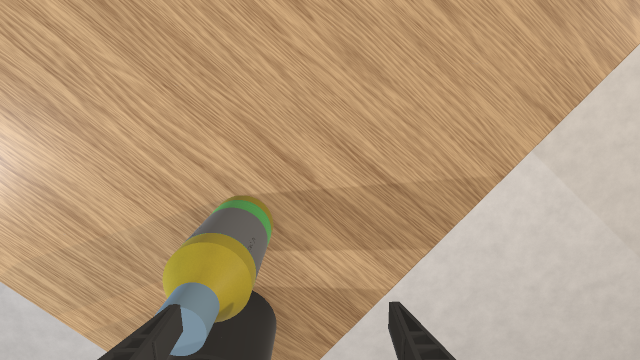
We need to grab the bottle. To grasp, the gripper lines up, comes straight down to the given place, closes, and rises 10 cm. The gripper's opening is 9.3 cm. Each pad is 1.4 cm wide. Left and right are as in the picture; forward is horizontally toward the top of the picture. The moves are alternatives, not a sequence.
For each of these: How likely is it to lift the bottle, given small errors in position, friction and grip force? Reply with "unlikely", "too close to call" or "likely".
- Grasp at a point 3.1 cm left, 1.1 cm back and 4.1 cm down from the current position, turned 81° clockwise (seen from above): unlikely
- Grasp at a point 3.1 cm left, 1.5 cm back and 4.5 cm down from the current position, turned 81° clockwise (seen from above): unlikely
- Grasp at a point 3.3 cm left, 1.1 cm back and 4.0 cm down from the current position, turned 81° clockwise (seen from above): unlikely
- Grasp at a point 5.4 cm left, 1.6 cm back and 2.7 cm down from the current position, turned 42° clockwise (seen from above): likely
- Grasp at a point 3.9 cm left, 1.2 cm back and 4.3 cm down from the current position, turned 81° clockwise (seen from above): unlikely
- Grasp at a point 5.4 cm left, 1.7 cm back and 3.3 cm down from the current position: likely
